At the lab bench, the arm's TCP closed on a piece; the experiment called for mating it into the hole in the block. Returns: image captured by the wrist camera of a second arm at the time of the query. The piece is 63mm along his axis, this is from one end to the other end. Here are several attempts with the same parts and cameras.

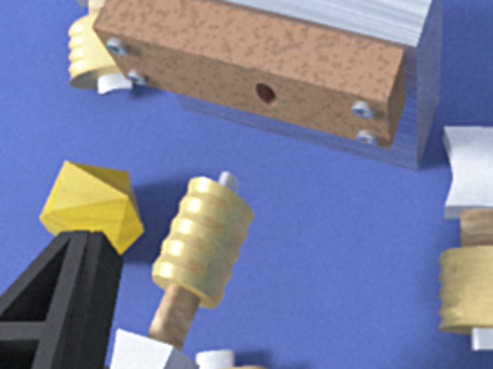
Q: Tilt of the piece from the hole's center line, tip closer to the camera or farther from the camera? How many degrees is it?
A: 0 degrees
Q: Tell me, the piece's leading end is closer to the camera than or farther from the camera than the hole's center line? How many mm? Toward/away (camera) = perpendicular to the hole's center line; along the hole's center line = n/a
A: 0.0 mm
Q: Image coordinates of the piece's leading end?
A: [231, 179]
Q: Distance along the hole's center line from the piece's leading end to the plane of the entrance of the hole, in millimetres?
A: 22.7 mm

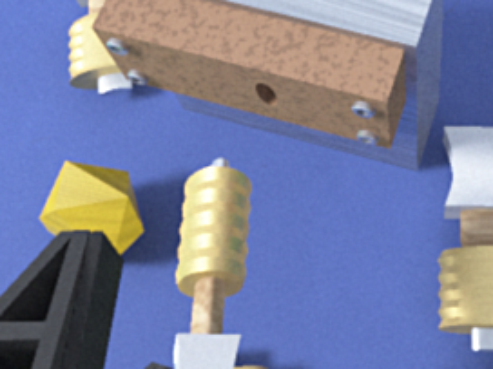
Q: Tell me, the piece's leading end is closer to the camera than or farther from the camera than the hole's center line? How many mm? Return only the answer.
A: Closer, 3.8 mm
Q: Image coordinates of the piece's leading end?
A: [220, 166]
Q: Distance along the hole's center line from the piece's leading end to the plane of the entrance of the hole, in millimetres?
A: 21.8 mm

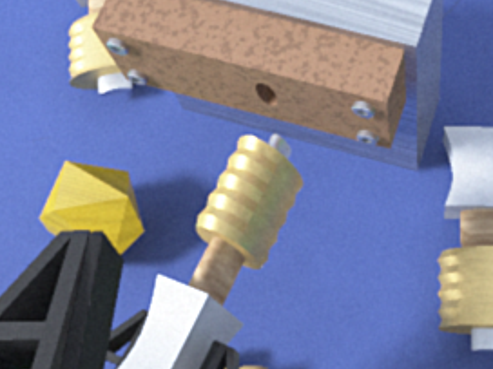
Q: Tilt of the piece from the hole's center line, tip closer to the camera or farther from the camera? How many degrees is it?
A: Closer, 2 degrees
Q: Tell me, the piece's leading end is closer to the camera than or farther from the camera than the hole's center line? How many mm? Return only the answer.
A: Closer, 3.5 mm
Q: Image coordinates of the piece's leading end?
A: [282, 143]
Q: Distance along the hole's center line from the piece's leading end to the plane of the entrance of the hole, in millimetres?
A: 11.5 mm

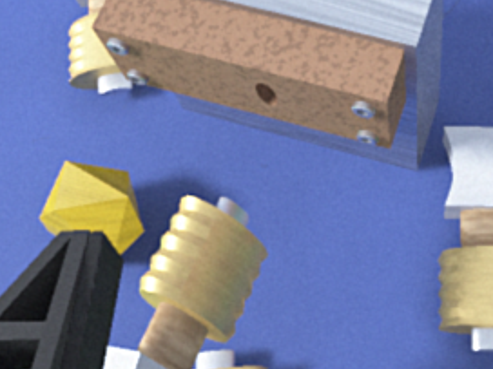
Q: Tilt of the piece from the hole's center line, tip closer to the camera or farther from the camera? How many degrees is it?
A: Farther, 6 degrees
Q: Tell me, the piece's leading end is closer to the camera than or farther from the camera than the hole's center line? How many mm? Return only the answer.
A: Farther, 4.1 mm
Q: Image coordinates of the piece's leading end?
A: [235, 208]
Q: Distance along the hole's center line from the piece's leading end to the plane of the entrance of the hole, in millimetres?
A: 27.5 mm

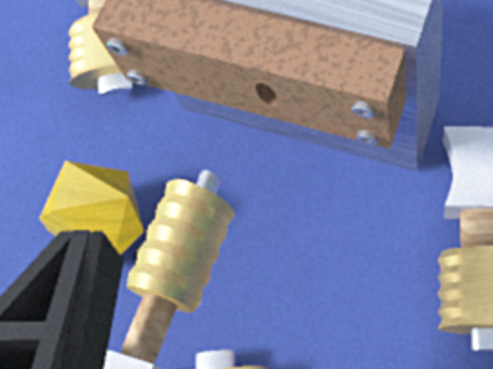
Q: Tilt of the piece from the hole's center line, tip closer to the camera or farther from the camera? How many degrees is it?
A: Closer, 3 degrees
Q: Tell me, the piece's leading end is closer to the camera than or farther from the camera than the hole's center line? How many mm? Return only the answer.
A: Closer, 10.8 mm
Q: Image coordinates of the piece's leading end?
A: [211, 177]
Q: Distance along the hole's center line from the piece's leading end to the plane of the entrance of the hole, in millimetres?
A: 26.9 mm

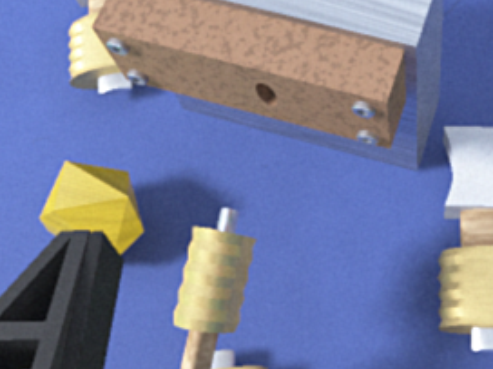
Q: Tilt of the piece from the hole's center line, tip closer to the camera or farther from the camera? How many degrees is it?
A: Closer, 11 degrees
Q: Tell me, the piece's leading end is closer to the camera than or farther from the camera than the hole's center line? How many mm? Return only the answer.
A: Farther, 8.2 mm
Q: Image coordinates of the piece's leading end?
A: [230, 210]
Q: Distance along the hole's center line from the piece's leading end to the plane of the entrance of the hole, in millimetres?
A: 27.3 mm

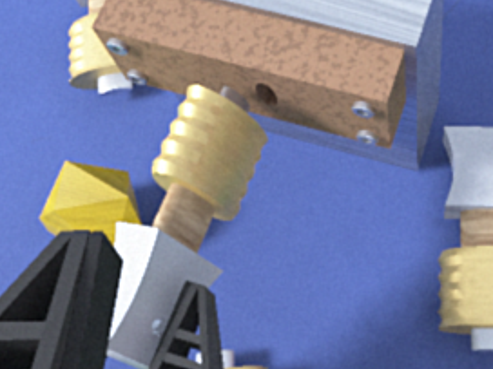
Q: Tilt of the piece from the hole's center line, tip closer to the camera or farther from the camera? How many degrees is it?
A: Farther, 1 degree
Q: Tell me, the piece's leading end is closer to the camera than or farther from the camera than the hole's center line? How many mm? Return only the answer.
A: Farther, 2.9 mm
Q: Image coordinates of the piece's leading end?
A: [237, 97]
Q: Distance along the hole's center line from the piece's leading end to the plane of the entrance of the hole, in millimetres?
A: 2.3 mm

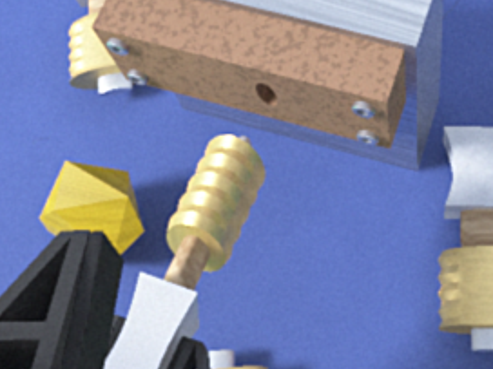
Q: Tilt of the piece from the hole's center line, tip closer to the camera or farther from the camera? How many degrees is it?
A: Farther, 7 degrees
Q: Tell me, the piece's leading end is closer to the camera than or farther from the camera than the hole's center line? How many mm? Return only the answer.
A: Closer, 0.4 mm
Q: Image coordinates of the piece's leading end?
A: [244, 146]
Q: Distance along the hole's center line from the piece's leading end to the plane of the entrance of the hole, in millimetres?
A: 14.3 mm
